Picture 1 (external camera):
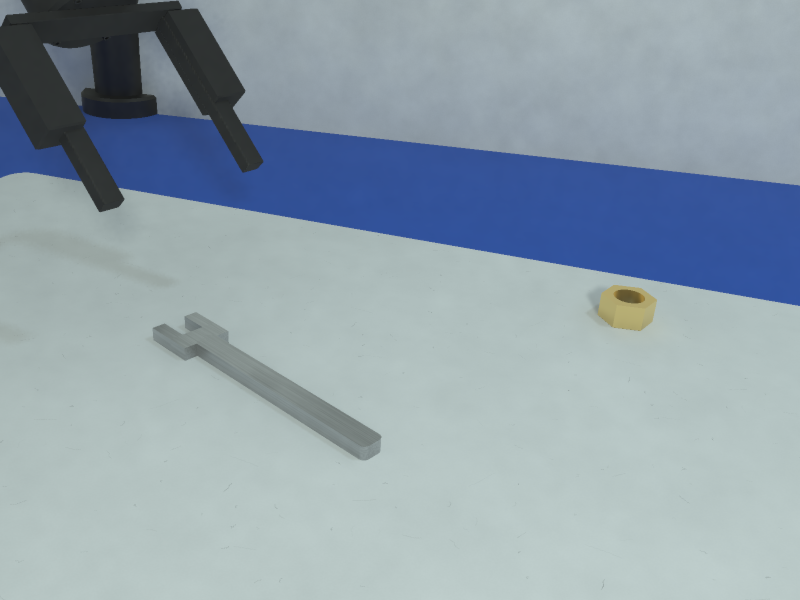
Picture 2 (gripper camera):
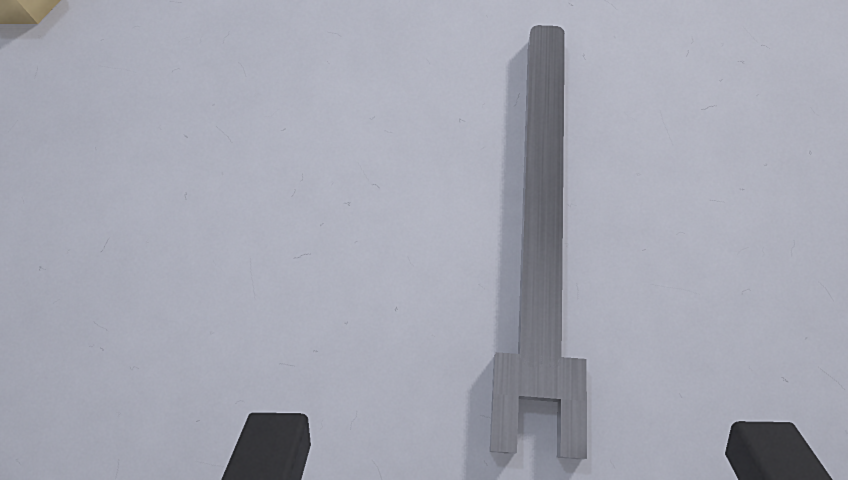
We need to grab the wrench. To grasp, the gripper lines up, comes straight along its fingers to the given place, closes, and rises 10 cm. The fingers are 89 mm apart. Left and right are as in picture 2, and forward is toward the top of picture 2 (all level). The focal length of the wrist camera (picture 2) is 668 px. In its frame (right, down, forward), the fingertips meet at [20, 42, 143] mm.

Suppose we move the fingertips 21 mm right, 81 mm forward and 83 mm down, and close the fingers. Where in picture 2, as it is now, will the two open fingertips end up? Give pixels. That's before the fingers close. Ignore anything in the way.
[420, 223] and [660, 225]

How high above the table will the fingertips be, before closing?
9 mm

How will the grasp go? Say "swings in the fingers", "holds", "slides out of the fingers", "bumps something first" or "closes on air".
holds
